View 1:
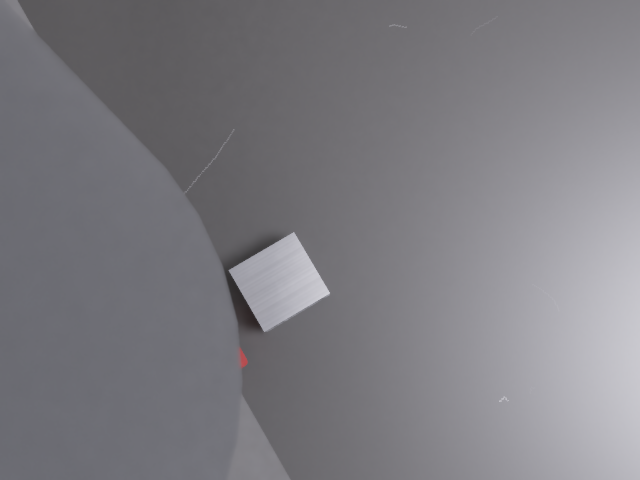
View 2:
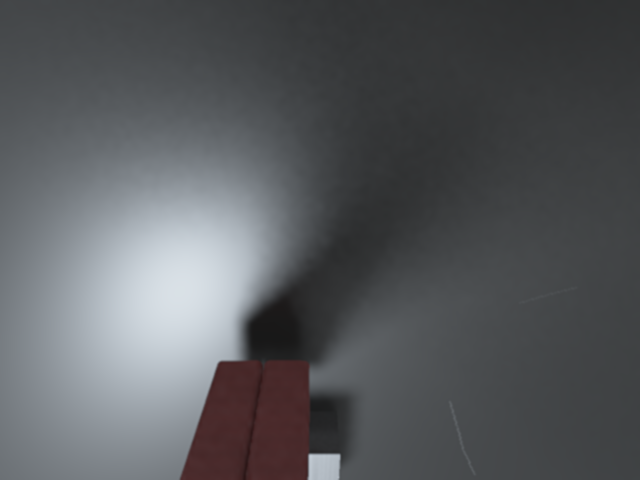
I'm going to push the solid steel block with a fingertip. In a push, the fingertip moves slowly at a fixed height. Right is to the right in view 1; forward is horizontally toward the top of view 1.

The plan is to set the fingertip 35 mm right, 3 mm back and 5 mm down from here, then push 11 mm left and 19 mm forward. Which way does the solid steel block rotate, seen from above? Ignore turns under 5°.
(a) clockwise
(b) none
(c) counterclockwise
b
